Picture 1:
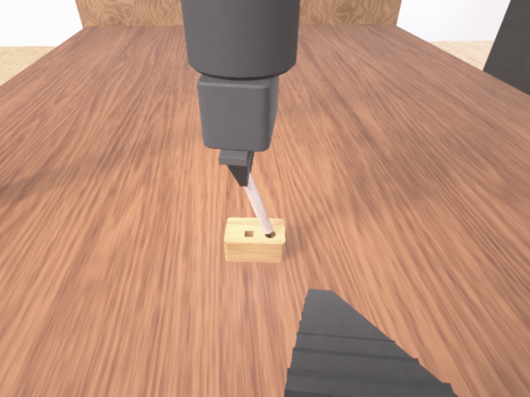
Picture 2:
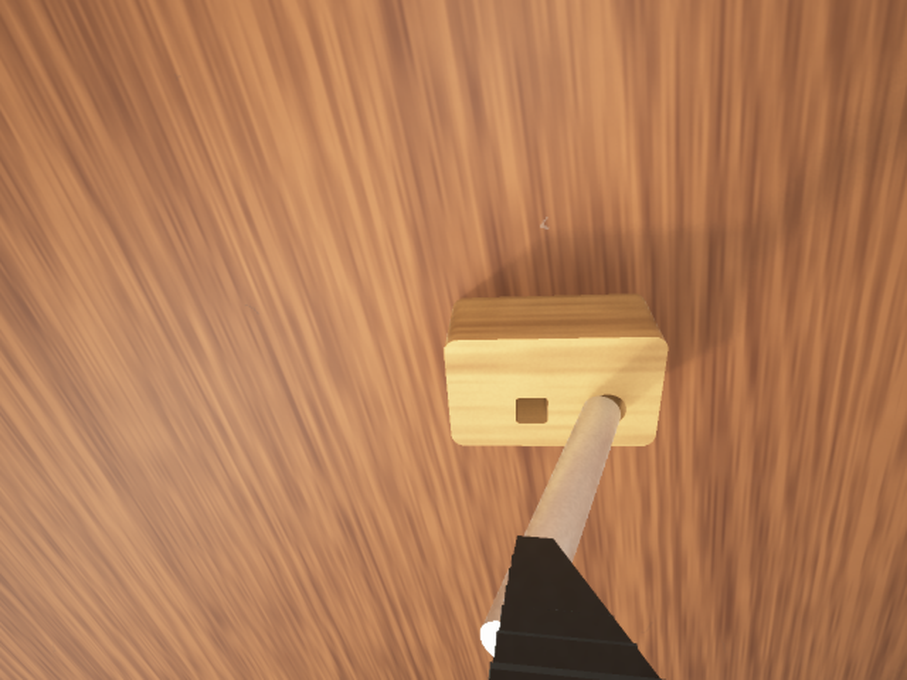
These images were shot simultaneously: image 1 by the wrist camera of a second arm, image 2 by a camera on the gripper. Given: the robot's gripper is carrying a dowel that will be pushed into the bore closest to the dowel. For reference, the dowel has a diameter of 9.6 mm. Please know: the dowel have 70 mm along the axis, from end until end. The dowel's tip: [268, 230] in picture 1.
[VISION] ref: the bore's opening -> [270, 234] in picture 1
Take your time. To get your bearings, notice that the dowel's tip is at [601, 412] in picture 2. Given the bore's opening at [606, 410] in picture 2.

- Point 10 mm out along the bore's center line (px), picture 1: [270, 226]
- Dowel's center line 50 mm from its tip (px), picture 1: [249, 185]
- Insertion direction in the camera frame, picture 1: [-0.01, 0.79, 0.61]
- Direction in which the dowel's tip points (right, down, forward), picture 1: [0.32, 0.80, 0.51]
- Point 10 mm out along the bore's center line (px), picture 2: [612, 435]
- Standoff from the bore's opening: 3.0 mm
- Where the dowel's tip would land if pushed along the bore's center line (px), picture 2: [599, 405]
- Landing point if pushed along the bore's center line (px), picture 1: [268, 233]
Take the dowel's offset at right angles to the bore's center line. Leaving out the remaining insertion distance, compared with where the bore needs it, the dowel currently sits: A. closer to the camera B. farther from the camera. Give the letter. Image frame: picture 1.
B
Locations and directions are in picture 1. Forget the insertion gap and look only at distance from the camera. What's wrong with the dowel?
Too far from the camera.
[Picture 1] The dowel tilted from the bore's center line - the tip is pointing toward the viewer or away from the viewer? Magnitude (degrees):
Toward, 4.7 degrees
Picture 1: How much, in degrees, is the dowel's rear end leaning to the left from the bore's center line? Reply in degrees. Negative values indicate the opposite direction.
19.7
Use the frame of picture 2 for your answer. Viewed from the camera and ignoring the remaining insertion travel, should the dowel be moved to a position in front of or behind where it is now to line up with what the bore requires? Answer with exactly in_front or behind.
behind
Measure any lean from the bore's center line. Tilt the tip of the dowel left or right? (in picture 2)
Left
